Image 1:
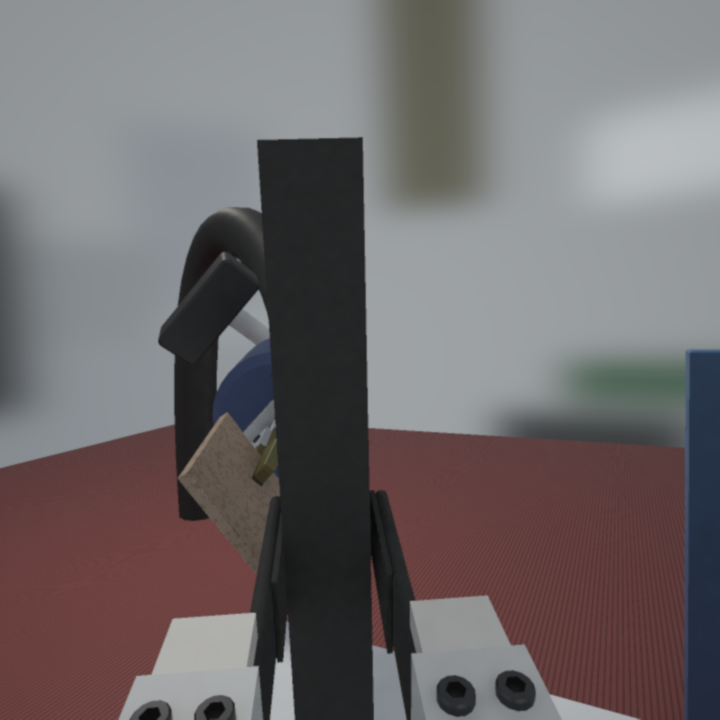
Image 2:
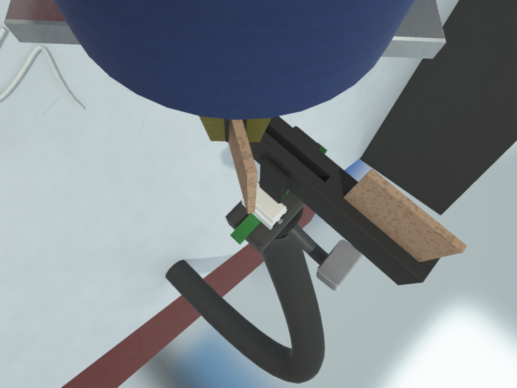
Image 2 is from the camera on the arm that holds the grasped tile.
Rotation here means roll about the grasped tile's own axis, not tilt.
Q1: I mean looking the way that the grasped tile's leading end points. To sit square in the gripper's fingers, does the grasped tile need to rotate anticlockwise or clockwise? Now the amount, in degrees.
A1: clockwise, 14 deg

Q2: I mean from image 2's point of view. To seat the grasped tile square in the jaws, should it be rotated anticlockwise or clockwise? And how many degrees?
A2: clockwise, 14 deg

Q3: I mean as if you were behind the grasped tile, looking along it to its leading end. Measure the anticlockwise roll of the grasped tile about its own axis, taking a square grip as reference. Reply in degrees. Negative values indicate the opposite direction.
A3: 14

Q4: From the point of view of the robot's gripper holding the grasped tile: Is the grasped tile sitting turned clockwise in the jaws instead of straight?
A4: no
